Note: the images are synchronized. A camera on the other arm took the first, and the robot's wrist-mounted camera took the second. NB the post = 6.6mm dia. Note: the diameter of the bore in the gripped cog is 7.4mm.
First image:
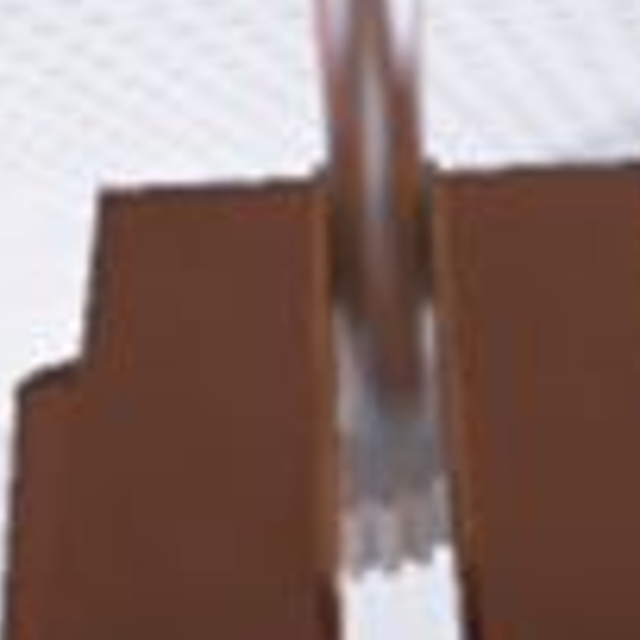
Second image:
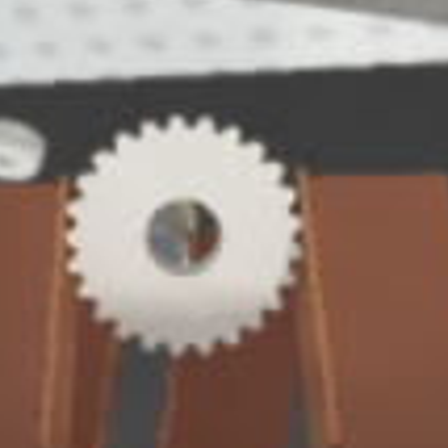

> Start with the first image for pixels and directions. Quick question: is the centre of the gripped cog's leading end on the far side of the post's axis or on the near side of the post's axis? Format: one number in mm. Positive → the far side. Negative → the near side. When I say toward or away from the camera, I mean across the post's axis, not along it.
+3.5

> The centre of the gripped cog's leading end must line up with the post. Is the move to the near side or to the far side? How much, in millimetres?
3.5 mm to the near side

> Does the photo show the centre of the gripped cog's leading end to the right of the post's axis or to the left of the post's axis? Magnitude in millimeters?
2.2 mm left

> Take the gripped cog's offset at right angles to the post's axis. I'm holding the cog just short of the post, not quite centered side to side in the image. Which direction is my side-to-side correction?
Rightward.
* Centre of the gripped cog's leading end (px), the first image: [358, 390]
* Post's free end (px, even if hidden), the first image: [389, 423]
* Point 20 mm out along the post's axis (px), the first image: [398, 573]
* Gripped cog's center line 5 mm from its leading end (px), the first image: [361, 431]
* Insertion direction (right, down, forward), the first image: [-0.02, -0.73, -0.68]
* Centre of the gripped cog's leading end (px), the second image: [183, 229]
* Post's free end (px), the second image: [157, 259]
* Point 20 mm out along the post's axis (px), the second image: [151, 287]
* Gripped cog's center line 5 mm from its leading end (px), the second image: [184, 233]
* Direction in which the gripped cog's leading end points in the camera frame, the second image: [-0.03, -0.08, 1.00]
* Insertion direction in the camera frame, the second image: [-0.03, -0.08, 1.00]
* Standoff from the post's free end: 0.2 mm
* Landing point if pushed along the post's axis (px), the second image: [183, 229]
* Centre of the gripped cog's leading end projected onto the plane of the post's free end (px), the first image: [358, 389]

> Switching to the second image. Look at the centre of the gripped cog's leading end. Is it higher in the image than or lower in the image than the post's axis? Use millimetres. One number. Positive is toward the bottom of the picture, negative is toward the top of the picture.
-3.1

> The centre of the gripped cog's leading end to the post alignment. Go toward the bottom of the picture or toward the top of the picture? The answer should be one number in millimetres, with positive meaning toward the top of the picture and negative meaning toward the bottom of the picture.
-3.1

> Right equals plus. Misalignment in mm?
2.8 mm

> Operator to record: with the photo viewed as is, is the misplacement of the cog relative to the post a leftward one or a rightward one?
Rightward
